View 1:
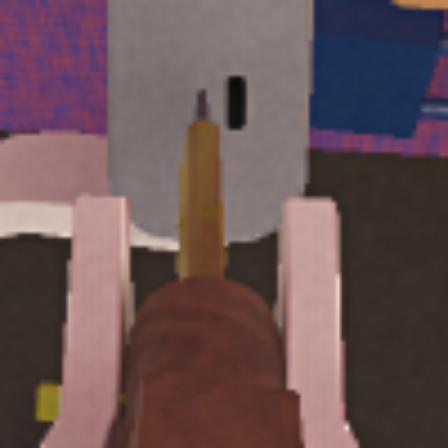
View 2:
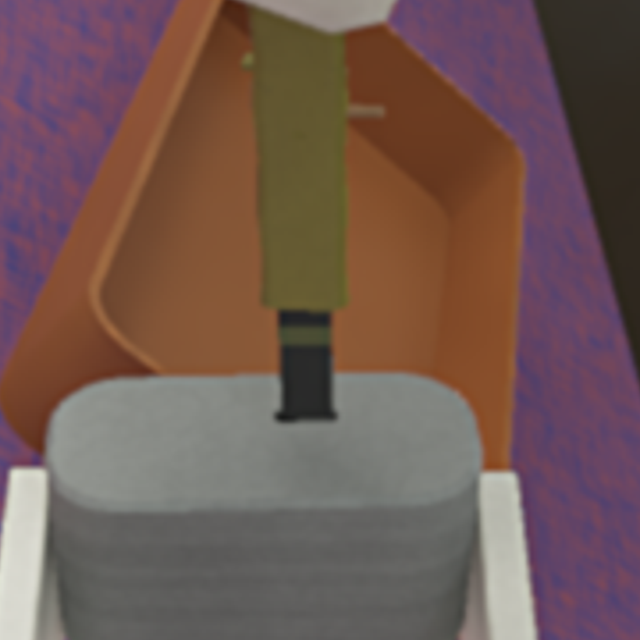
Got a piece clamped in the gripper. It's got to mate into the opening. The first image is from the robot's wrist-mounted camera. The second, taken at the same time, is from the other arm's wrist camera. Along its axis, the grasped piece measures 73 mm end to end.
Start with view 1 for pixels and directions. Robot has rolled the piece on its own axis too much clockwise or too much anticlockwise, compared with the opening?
clockwise
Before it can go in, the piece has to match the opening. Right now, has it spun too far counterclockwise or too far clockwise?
clockwise
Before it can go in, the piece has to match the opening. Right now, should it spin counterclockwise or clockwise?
counterclockwise
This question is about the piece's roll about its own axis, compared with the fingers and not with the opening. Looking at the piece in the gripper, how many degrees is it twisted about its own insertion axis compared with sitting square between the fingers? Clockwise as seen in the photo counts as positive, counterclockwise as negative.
8°
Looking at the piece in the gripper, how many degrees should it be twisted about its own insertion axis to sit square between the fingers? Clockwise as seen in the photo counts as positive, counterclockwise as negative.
-8°
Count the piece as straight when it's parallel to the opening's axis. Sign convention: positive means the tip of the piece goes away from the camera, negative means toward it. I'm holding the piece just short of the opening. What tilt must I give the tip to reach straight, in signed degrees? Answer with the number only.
-2
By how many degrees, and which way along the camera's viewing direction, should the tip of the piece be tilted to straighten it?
2° toward the camera
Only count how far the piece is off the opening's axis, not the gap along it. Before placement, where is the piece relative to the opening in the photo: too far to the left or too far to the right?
It's too far to the left.
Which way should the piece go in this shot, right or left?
It should go right.
